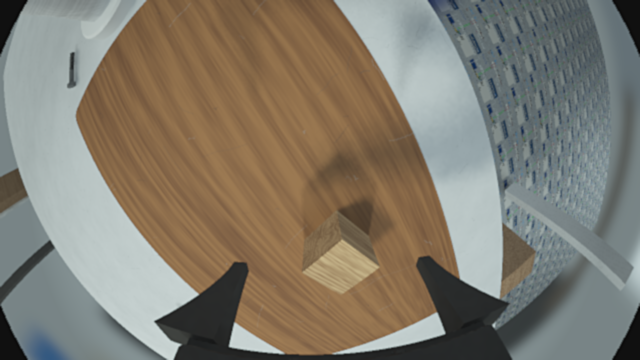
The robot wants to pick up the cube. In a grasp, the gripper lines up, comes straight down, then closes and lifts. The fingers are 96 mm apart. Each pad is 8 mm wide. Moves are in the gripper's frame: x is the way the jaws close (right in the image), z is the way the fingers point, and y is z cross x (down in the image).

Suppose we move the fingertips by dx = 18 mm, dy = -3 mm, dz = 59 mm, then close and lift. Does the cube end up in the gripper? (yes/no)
no

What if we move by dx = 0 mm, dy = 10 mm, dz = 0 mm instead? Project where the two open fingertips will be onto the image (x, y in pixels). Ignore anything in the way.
[251, 279] and [412, 273]

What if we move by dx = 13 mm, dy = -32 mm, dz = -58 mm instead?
[220, 327] and [521, 286]

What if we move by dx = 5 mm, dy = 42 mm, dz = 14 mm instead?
[270, 294] and [401, 288]
